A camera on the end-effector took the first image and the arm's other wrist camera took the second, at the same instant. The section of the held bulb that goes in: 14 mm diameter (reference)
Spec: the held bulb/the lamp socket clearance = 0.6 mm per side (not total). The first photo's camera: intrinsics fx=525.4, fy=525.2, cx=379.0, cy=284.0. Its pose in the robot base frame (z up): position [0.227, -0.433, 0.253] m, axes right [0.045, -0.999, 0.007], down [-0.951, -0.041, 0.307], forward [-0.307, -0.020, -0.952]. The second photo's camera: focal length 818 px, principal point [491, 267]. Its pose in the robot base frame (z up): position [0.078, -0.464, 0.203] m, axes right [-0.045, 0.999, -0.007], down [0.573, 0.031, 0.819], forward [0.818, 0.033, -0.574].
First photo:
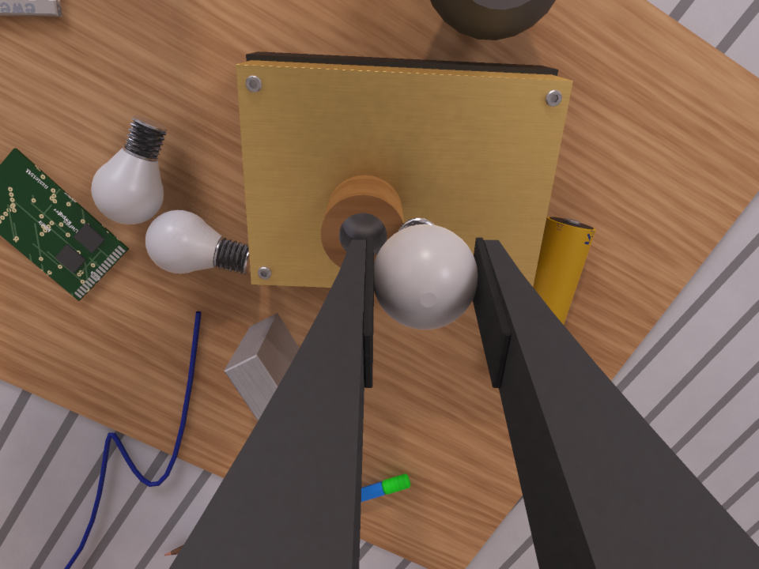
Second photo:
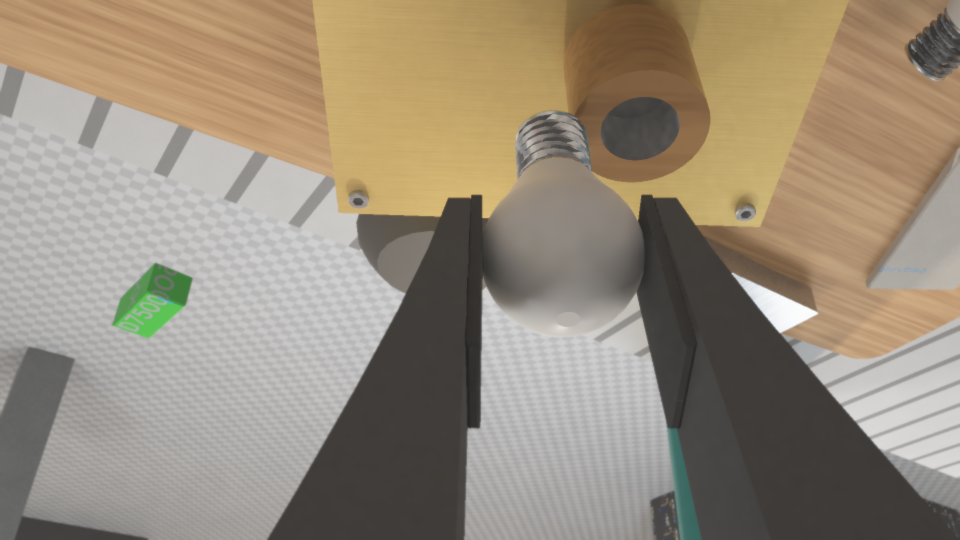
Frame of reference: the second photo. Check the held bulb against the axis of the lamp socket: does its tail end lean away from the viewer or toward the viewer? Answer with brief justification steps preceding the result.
Leading end at [550, 136]
30 mm back along its center line: [561, 252]
If it were straight, that would be at [559, 248]
The difference has a component of 4.6 px away from the viewer
At about 4.21 px/mm, that's 4.6 / 4.21 = 1.1 mm
Its tail end leans asin(1.1 / 30) = 2° that way, so its leading end points toward the viewer
Answer: Away
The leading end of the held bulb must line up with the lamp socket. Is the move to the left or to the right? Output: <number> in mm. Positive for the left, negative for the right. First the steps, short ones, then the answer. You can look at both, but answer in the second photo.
Leading end at [550, 136], lamp socket at [640, 129]
Gap along the axis ≈ 2.2 mm
Pushed straight in, it lands at [550, 129]
Its miss has a component of 88.9 px to the left
Scale that way ≈ 5.24 px/mm
Offset = 88.9 / 5.24 = 17.0 mm
Answer: -17.0
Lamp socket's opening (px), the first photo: [363, 235]
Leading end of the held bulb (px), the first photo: [418, 238]
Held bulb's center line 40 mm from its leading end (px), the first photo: [427, 292]
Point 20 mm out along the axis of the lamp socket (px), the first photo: [361, 261]
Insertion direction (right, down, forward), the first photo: [0.00, -0.44, 0.90]
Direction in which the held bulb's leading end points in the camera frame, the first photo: [0.01, -0.41, 0.91]
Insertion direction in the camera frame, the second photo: [0.00, -0.73, 0.69]
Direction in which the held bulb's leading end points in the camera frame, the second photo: [-0.01, -0.75, 0.66]
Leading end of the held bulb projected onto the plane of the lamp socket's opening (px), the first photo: [417, 235]
